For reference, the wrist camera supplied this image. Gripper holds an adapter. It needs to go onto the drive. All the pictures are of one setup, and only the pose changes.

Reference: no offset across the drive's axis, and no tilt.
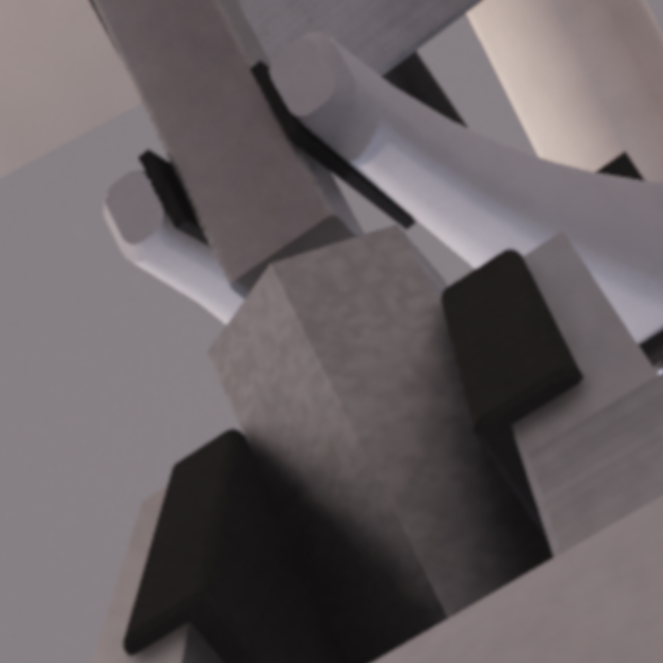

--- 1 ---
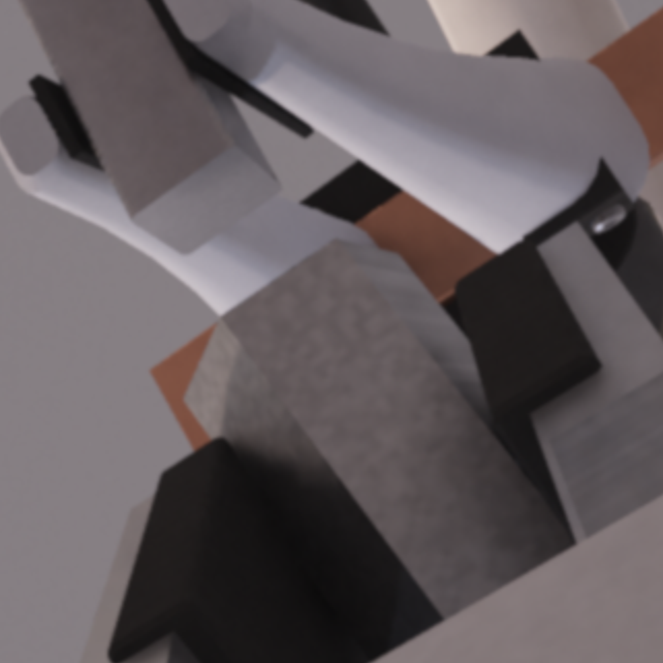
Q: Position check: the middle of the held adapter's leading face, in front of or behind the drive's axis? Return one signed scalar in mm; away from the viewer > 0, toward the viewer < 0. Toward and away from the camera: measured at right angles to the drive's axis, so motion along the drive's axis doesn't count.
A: 1.9
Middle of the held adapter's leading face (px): (289, 323)
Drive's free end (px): (208, 204)
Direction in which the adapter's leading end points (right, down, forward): [-0.56, -0.77, 0.30]

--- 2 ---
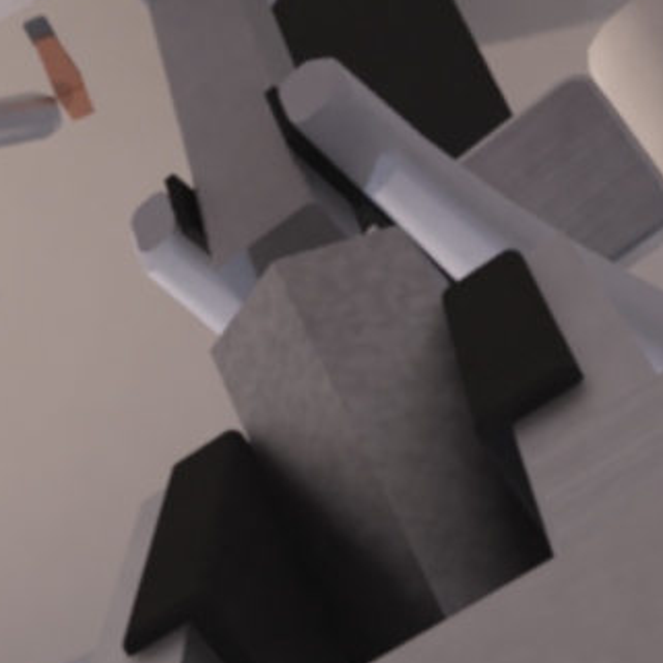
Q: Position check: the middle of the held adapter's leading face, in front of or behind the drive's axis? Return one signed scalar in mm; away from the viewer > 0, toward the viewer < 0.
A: 0.8
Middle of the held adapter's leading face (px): (328, 312)
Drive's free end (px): (298, 274)
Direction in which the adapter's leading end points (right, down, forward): [-0.37, -0.81, 0.45]

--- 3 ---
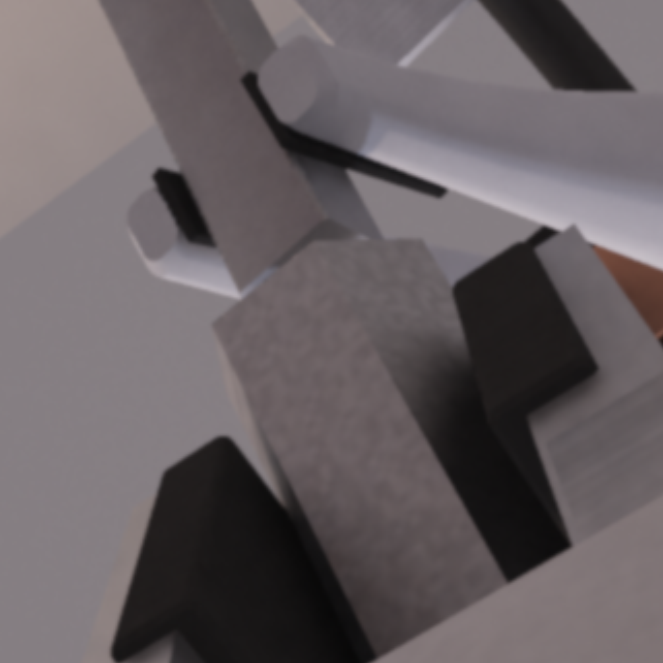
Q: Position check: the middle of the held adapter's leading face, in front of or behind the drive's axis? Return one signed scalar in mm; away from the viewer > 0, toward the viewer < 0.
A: -3.6
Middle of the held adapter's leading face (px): (320, 316)
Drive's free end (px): (316, 273)
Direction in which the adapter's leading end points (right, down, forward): [-0.40, -0.80, 0.45]

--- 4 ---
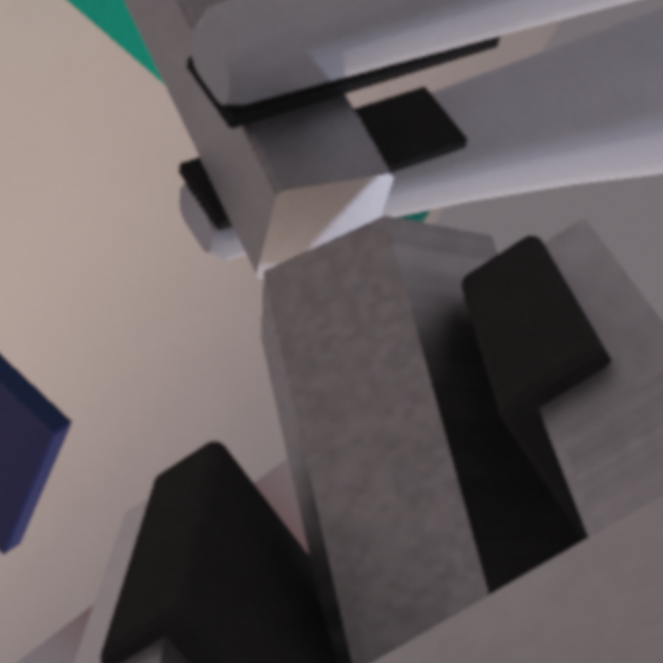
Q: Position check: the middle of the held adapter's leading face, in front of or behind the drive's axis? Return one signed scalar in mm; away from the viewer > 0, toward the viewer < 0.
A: 0.9
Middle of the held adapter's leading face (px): (371, 286)
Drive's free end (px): (323, 227)
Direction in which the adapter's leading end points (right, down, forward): [-0.20, -0.90, 0.38]

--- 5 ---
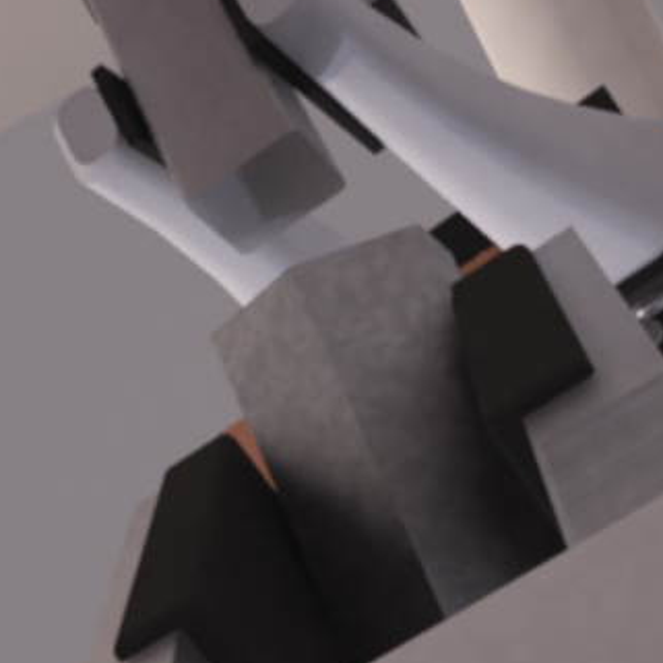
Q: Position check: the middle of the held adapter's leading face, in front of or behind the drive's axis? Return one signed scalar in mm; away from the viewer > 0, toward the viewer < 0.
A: 4.6
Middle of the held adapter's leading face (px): (332, 292)
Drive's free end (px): (269, 195)
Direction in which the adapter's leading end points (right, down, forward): [-0.39, -0.90, 0.18]

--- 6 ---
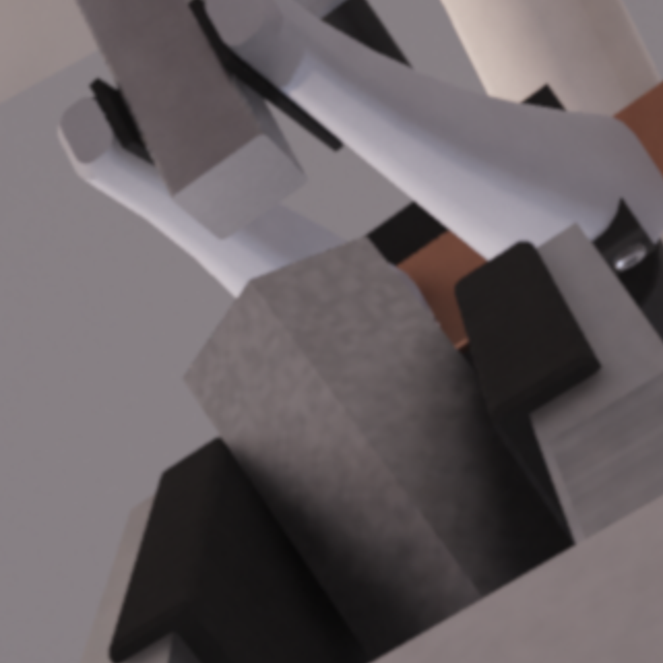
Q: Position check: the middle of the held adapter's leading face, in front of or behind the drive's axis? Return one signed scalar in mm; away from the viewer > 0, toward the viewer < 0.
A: -9.8
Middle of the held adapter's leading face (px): (293, 331)
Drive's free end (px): (241, 189)
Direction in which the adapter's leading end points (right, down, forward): [-0.51, -0.74, 0.43]
